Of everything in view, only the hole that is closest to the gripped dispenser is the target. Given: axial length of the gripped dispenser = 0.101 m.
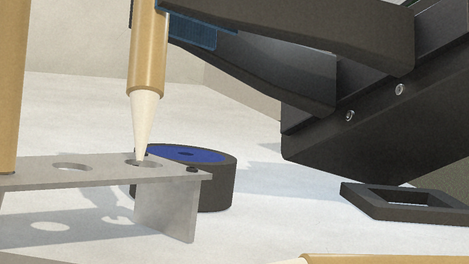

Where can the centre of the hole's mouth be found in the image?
[143, 163]
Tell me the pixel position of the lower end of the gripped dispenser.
[139, 161]
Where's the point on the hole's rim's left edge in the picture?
[123, 161]
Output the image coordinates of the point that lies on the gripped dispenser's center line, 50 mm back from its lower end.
[148, 42]
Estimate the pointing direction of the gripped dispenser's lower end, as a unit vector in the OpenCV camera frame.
[-0.06, 0.92, -0.38]
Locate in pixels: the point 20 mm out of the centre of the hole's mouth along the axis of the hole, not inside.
[149, 111]
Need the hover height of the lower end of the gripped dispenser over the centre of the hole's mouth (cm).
0.1 cm
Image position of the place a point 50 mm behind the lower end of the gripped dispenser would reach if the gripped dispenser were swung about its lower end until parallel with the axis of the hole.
[154, 28]
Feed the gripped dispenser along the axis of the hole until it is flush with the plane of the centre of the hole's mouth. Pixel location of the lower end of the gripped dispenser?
[139, 163]
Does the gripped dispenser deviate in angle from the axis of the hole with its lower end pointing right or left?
right
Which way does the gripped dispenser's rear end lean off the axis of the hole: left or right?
left
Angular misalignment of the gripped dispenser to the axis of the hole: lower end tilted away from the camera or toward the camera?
toward
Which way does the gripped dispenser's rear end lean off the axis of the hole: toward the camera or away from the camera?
away
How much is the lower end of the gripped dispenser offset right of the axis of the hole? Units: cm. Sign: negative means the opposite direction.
-0.2
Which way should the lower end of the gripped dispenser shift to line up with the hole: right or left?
right
